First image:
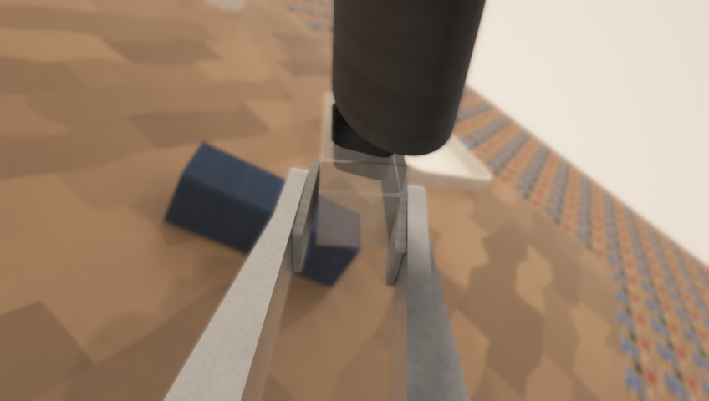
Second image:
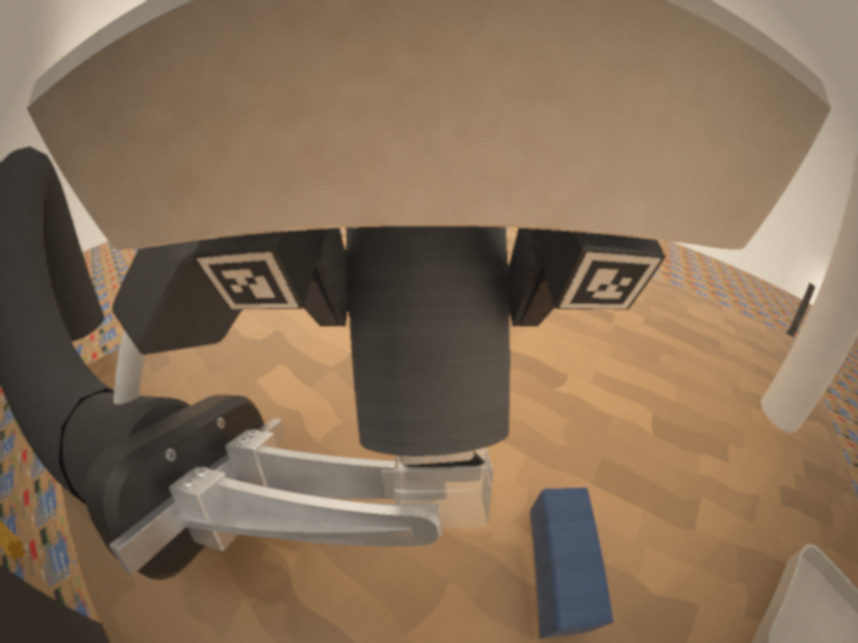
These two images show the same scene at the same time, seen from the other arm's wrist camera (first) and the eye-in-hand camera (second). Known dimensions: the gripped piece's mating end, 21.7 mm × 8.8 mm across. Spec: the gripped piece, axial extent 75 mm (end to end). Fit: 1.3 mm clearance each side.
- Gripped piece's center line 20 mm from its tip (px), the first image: (399, 18)
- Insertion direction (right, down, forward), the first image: [-0.10, 0.77, 0.63]

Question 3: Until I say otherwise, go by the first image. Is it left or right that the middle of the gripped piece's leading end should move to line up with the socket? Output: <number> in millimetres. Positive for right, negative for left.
-5
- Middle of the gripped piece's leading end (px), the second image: (435, 456)

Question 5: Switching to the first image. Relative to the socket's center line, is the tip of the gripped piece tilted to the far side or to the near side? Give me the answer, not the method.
Far side

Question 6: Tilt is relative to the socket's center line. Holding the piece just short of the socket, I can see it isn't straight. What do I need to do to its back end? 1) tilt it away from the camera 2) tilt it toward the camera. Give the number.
1

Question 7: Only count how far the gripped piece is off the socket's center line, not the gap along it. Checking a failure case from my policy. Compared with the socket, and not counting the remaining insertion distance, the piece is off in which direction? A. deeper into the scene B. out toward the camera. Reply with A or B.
B

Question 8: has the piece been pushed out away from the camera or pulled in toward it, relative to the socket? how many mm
pulled in toward the camera, 2 mm

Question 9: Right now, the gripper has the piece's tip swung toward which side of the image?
Right
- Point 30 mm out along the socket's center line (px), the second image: (444, 366)
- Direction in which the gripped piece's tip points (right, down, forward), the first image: [-0.06, 0.74, 0.67]
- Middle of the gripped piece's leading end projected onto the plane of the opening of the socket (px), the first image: (384, 130)
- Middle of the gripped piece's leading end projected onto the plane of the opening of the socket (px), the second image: (435, 464)
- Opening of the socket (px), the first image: (361, 123)
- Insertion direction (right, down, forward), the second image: [0.00, 0.99, 0.13]
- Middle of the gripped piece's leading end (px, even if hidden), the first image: (387, 117)

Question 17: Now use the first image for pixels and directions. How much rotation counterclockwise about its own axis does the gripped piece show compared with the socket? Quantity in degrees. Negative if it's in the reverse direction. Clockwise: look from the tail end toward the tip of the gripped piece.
4

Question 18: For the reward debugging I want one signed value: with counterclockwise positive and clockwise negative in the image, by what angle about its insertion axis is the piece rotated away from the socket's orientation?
4°
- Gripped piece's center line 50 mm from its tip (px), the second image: (429, 286)
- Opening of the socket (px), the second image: (442, 456)

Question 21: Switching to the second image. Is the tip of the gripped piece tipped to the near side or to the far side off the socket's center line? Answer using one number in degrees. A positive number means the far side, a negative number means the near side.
-2
